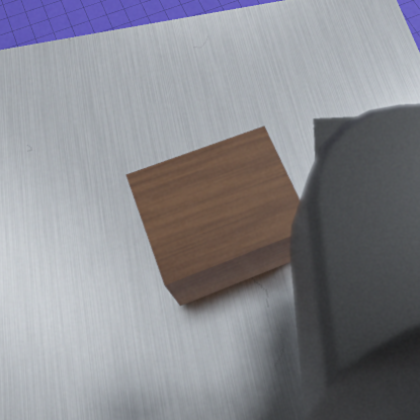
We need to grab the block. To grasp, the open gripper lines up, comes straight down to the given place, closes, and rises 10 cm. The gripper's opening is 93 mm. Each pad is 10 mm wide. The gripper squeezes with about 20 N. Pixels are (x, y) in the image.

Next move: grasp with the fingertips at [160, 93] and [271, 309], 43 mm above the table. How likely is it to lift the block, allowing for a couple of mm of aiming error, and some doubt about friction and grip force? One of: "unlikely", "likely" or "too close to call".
too close to call
